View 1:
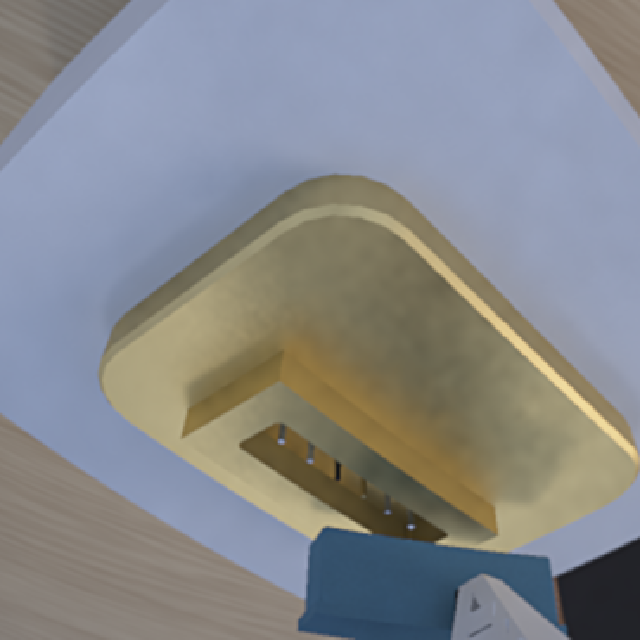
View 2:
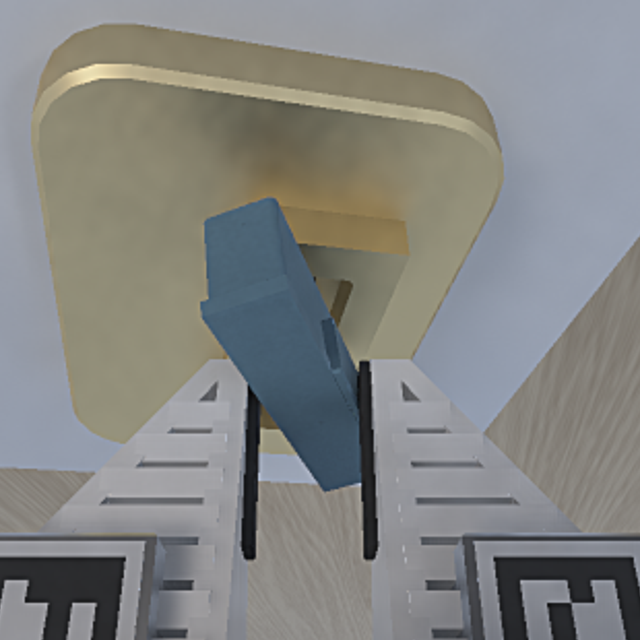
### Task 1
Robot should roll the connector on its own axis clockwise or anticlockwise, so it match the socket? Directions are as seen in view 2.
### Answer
clockwise

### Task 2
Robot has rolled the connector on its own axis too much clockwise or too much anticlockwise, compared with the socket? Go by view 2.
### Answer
anticlockwise

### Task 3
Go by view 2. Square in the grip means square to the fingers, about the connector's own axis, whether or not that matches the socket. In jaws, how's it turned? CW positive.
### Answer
-18°

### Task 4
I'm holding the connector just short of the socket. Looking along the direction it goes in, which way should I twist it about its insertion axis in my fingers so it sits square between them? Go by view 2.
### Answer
Clockwise

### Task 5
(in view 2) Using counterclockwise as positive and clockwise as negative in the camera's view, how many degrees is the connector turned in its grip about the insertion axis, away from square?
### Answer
+18°

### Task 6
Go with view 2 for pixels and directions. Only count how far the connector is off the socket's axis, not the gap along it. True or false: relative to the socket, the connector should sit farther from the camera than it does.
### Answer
True

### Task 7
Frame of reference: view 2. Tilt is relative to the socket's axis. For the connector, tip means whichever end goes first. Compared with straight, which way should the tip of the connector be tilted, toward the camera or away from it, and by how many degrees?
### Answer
Toward the camera, 3°

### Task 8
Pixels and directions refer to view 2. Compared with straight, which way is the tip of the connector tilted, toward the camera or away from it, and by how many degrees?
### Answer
Away from the camera, 3°

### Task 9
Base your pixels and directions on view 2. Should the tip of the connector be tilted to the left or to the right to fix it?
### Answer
The tip should be tilted to the right.

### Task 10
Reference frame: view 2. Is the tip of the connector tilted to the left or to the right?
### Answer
The tip is tilted to the left.

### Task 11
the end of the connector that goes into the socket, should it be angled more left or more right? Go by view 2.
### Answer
right
